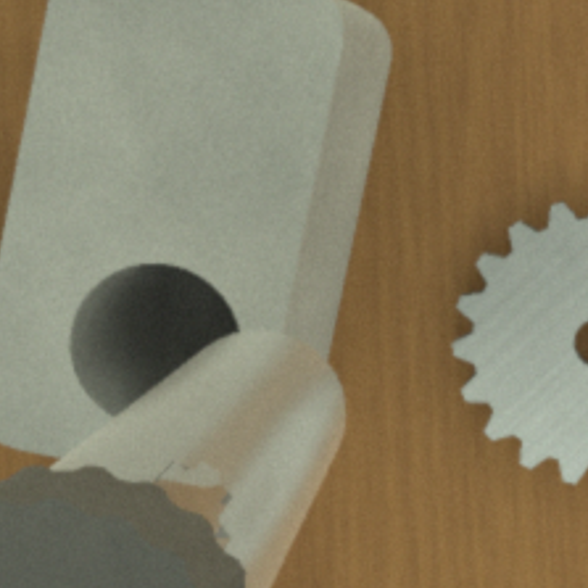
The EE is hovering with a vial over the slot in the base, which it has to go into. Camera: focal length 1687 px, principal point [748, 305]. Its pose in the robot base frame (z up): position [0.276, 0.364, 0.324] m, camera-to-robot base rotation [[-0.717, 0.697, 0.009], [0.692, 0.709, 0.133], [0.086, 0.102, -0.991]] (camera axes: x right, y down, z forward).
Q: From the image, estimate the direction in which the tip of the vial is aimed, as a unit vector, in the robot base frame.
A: [0.04, -0.05, -1.00]

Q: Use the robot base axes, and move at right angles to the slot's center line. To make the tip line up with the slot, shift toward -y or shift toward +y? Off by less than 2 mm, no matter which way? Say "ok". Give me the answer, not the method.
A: -y

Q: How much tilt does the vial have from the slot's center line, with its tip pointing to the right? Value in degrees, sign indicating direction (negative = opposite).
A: -4

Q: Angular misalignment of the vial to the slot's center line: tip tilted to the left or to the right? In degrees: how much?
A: 4 degrees left

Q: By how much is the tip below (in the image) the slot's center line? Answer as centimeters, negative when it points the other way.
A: 0.6

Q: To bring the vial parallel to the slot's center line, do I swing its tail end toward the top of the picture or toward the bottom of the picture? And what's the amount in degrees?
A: 0 degrees

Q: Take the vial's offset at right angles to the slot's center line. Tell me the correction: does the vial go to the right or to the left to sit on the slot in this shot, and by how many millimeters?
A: To the left, 21 millimeters

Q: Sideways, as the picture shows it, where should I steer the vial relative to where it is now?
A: Further left

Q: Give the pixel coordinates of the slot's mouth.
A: [156, 346]

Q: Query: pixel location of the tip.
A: [261, 412]

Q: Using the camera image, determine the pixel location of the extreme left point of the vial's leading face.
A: [182, 414]

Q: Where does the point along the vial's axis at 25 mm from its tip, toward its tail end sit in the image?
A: [233, 445]

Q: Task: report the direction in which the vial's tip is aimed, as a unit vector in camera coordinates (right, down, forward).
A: [-0.15, -0.11, 0.98]

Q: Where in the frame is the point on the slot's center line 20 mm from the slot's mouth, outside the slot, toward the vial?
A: [119, 364]

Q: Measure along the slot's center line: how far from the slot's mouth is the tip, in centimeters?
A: 2.7 cm

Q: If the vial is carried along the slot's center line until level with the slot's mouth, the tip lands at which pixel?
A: [295, 384]

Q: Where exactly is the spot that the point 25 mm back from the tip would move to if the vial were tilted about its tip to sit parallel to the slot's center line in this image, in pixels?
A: [220, 445]
